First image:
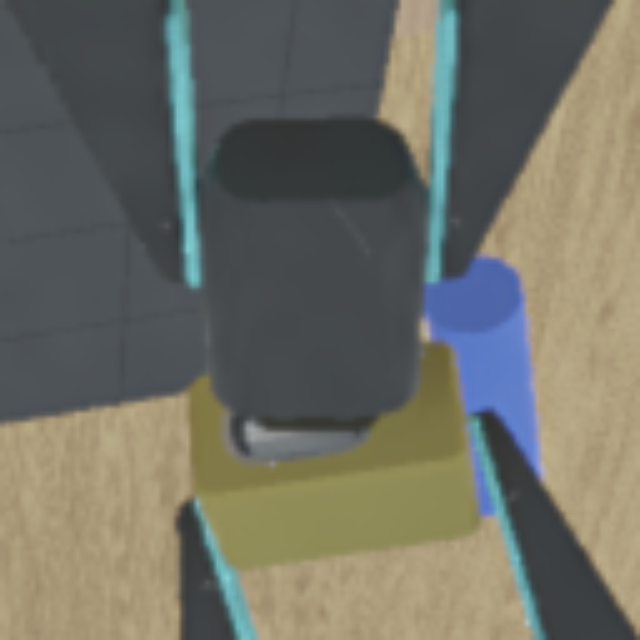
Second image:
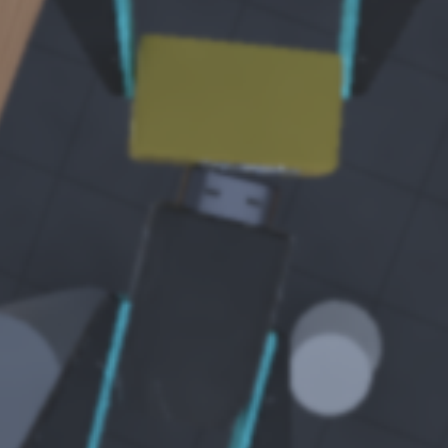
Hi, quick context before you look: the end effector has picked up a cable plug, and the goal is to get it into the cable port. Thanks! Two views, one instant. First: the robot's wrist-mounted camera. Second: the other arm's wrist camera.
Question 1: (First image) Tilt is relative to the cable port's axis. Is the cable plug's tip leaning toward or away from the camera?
It's leaning toward the camera.

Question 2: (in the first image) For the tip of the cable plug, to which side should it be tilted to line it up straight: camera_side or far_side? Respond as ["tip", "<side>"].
["tip", "far_side"]

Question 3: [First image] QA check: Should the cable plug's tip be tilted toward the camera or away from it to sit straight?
The tip should be tilted 4° away from the camera.

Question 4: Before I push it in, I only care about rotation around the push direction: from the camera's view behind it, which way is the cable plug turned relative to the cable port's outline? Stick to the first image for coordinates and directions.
Clockwise

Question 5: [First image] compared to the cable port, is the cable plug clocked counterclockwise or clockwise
clockwise

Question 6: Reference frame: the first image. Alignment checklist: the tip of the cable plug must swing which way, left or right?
right

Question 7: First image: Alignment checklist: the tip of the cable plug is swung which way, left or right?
left

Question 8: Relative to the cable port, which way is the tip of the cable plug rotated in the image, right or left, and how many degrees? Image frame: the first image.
Left, 10 degrees

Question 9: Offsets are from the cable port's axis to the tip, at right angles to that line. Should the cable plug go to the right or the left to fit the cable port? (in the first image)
It should go to the left.
